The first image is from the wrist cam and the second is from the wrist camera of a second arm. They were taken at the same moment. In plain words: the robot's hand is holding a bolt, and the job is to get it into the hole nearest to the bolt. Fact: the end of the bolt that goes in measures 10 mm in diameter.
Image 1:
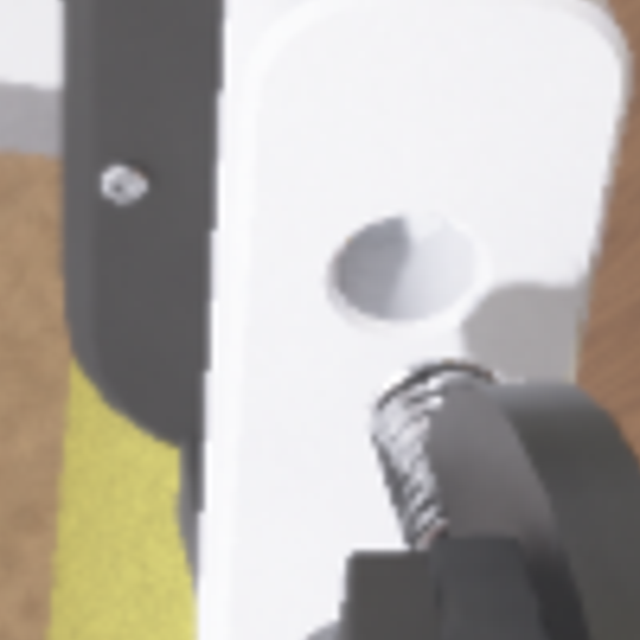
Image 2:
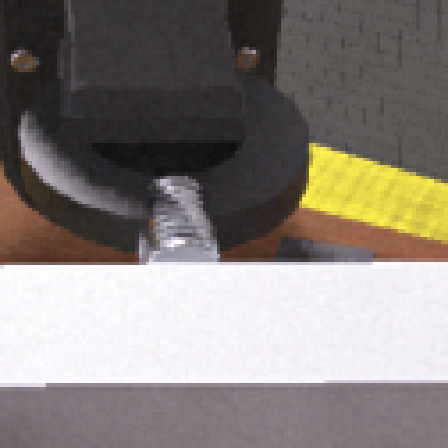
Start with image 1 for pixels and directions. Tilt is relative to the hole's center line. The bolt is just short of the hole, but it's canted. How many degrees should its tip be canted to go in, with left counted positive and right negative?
-5.1°
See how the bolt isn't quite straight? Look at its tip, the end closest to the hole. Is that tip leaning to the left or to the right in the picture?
Left
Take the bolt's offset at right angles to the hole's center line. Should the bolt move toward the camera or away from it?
toward
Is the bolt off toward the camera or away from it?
away
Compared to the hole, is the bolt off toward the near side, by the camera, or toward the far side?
Toward the far side, 3.0 mm.
